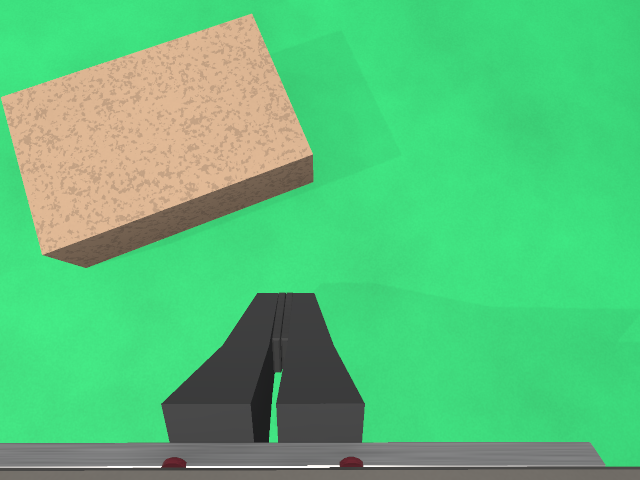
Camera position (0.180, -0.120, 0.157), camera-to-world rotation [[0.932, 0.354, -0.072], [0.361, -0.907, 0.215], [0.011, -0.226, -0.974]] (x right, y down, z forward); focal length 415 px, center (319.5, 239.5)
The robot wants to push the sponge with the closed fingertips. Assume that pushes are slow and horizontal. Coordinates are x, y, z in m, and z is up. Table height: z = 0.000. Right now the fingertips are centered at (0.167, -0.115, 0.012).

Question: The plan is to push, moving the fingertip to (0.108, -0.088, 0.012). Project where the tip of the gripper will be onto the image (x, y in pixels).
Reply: (166, 180)

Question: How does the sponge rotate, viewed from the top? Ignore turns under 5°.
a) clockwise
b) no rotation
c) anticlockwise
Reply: a
